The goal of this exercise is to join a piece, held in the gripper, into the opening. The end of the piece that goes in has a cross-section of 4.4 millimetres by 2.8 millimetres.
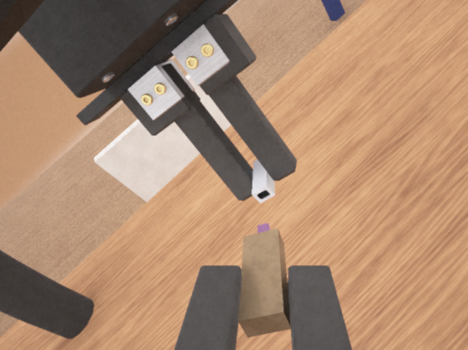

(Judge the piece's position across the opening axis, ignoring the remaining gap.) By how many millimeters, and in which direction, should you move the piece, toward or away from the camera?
5 mm away from the camera
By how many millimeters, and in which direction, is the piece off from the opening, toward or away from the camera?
5 mm toward the camera
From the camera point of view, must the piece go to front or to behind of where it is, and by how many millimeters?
To behind, 5 mm
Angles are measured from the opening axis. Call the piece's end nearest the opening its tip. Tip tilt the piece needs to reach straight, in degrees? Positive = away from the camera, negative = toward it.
-6°
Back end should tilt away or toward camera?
away
